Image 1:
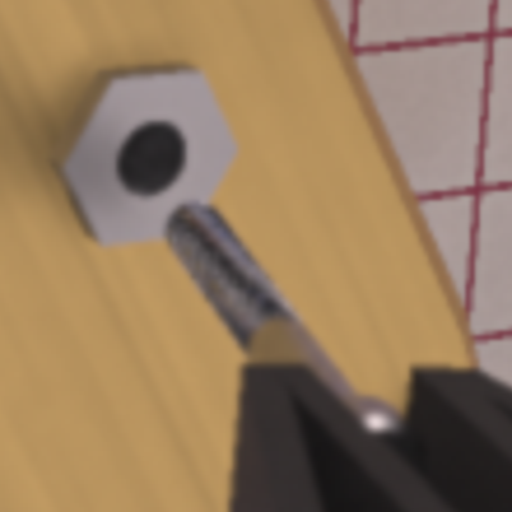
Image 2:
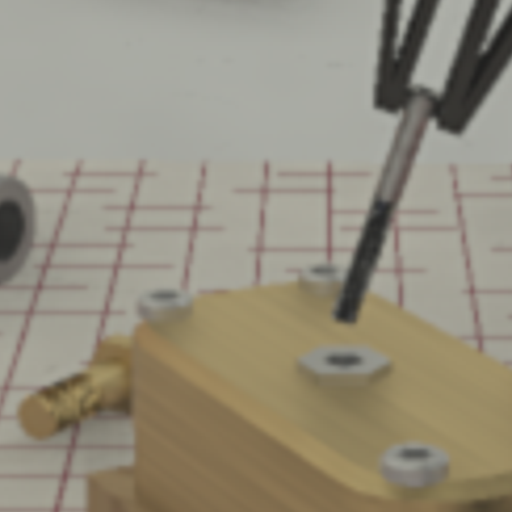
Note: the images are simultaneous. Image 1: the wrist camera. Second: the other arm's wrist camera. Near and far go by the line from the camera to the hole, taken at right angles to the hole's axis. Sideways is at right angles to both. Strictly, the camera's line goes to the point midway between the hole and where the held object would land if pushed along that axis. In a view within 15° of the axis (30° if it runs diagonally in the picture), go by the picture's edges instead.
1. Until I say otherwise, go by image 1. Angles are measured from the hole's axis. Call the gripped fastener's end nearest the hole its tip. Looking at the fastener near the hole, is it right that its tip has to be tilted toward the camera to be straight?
Yes
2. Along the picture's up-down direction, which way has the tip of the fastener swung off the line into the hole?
Upward
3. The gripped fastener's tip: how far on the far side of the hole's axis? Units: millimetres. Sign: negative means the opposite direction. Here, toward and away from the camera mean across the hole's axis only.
1.4
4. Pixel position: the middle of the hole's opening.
(152, 158)
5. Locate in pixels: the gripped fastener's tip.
(193, 228)
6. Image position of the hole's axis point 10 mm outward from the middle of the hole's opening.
(270, 228)
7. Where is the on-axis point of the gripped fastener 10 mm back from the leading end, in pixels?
(252, 309)
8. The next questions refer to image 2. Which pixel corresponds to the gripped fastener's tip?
(343, 319)
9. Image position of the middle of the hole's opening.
(344, 360)
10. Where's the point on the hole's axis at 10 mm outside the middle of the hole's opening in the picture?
(345, 270)
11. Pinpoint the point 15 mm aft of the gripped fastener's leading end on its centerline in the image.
(389, 191)
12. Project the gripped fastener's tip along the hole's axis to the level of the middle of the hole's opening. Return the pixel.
(342, 352)
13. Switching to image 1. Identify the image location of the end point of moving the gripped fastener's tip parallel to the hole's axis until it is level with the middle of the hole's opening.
(151, 202)
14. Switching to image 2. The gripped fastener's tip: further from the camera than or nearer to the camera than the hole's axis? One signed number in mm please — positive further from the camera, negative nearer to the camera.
2.3
